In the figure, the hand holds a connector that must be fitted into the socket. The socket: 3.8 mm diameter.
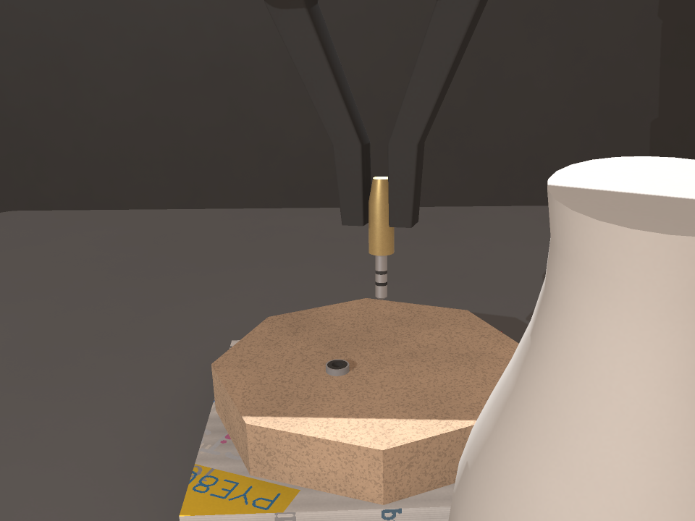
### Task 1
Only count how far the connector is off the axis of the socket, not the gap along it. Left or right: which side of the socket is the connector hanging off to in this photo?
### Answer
right
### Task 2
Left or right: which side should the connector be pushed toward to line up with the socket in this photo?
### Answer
left
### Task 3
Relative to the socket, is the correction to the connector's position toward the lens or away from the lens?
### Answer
Away from the lens
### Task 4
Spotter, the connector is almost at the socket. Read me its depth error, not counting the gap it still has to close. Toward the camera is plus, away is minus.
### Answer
+16.3 mm
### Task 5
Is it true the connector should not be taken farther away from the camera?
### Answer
No
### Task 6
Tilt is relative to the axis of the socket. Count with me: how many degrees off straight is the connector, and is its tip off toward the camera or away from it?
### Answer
2 degrees, toward the camera.
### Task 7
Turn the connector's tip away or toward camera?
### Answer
away
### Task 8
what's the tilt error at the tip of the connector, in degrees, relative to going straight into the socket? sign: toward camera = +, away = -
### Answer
+2°
